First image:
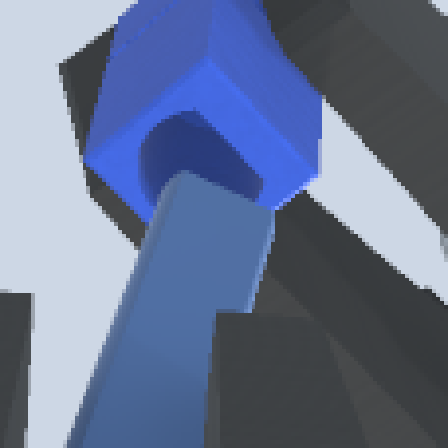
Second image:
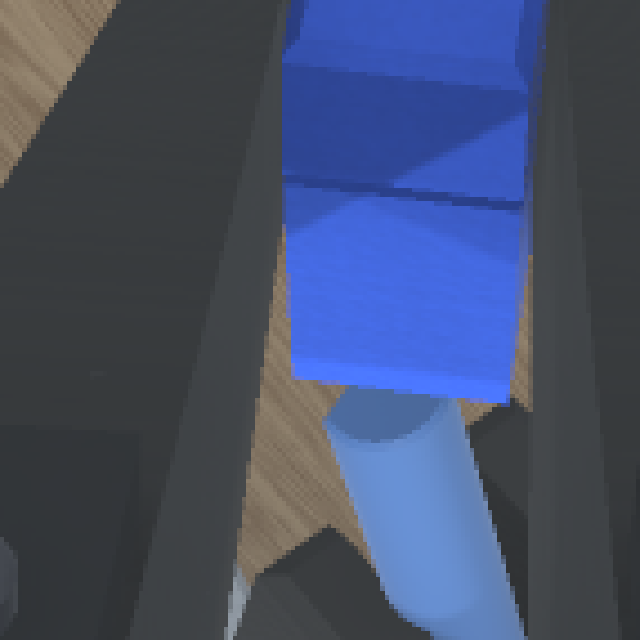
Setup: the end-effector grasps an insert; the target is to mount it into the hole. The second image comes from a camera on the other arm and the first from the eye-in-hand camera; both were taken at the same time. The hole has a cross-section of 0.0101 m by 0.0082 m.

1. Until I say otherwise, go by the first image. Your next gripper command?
Tilt the insert's back end 7 deg right and 8 deg to the near side, pivoting on its tip. Twist it 24 deg clockwise, as seen from its back end. Move the insert 2 mm left and 1 mm to the far side. Then guide it straight in.
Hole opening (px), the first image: (201, 169)
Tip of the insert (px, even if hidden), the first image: (218, 213)
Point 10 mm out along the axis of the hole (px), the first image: (193, 227)
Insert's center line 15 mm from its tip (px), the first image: (177, 331)
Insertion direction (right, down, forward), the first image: [0.02, -0.52, 0.86]
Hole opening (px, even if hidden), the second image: (416, 304)
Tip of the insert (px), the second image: (383, 388)
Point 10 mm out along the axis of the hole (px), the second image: (414, 390)
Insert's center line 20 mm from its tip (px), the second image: (433, 542)
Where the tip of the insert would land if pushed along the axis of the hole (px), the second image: (383, 307)
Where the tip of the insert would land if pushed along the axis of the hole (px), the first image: (224, 159)
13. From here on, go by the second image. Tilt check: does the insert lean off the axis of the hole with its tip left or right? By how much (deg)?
10 deg left
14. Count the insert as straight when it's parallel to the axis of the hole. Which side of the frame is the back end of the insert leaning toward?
Right
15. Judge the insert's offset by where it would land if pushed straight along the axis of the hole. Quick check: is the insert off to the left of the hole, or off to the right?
It's off to the left.
